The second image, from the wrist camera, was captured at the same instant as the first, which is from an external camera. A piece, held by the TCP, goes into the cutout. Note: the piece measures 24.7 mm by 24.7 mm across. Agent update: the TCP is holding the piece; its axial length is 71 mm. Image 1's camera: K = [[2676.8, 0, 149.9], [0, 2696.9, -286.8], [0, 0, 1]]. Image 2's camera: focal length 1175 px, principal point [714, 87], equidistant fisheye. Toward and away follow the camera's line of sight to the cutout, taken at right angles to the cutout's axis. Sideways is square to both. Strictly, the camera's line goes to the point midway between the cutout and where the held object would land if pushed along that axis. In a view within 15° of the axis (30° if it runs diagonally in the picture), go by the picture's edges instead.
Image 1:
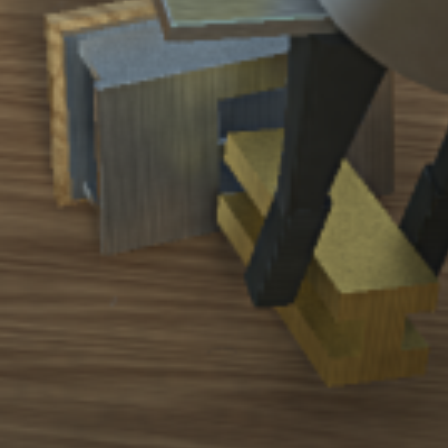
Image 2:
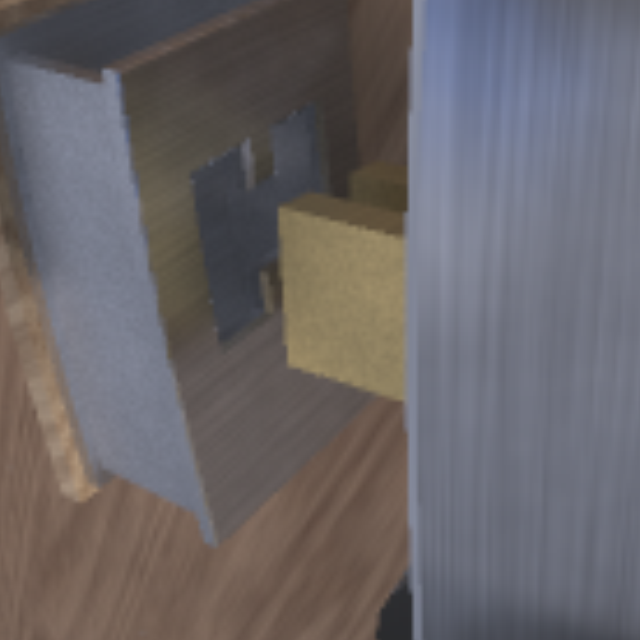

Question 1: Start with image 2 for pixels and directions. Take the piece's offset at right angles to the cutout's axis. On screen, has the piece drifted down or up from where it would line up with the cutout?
Down

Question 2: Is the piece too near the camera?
No

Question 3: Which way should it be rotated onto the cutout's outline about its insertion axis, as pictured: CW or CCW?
CCW

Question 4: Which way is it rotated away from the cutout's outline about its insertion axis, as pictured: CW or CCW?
CW

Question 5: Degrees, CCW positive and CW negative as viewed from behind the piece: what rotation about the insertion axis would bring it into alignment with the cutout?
7.8°
